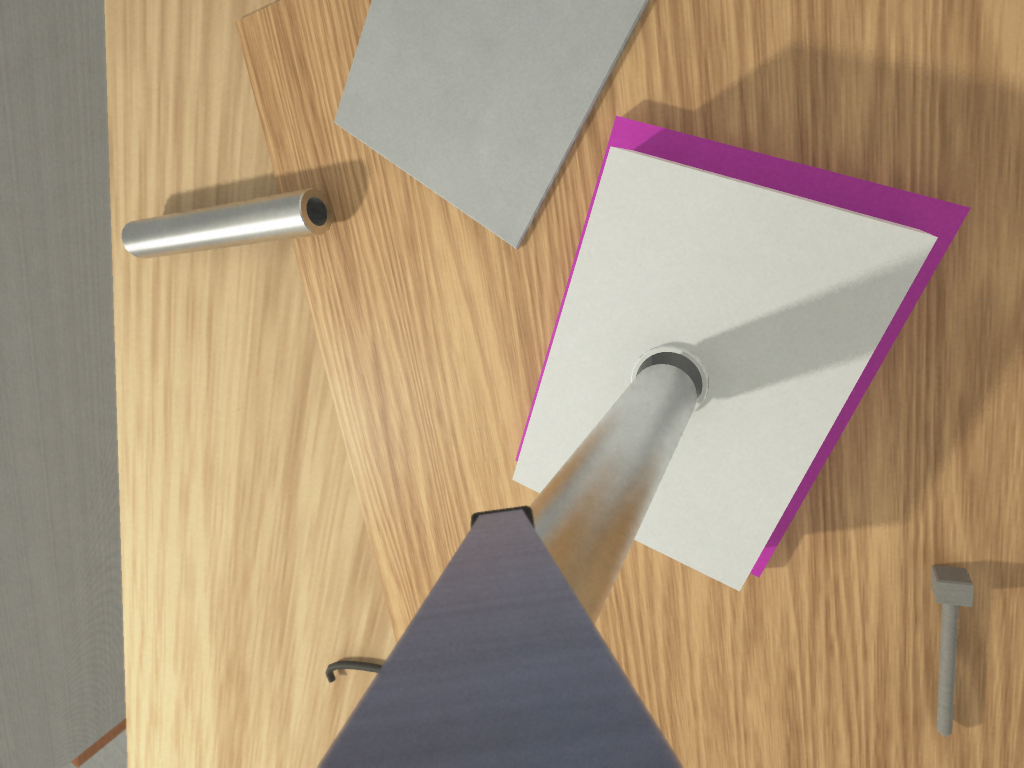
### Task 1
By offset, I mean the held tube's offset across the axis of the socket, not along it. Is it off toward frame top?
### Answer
No
